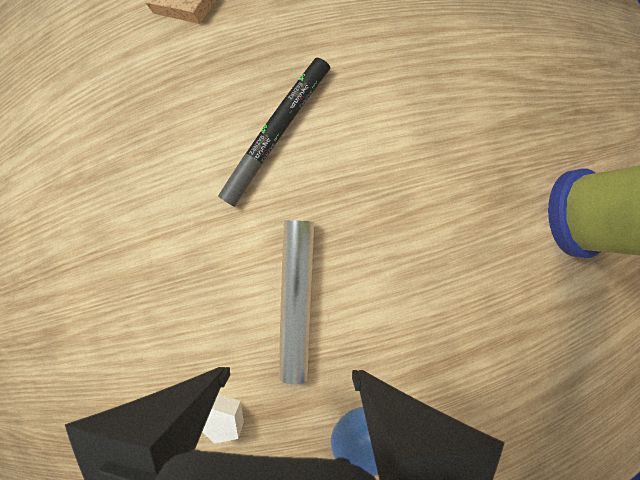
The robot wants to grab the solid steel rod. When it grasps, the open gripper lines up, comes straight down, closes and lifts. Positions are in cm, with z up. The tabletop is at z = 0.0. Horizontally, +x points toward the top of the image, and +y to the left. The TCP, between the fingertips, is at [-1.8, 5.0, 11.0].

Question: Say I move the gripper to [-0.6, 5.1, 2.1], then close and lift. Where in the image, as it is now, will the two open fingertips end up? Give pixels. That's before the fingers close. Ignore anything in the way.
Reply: [254, 308] and [336, 309]

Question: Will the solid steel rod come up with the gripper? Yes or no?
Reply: No
